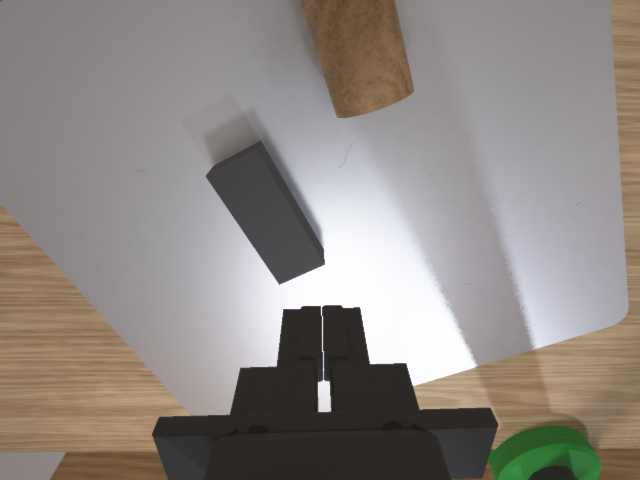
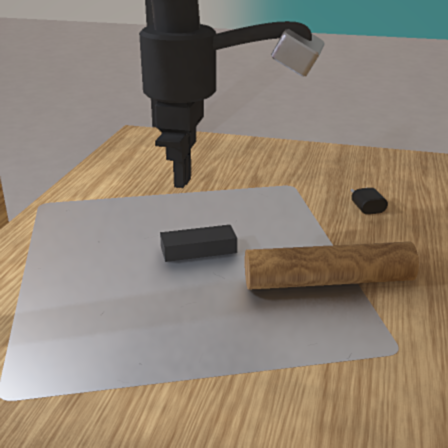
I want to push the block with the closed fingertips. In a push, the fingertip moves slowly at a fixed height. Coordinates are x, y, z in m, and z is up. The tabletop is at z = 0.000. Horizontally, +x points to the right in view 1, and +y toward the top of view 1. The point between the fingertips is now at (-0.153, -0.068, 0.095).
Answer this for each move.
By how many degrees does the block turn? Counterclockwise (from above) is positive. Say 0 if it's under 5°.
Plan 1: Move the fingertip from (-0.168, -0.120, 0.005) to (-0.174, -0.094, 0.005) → 0
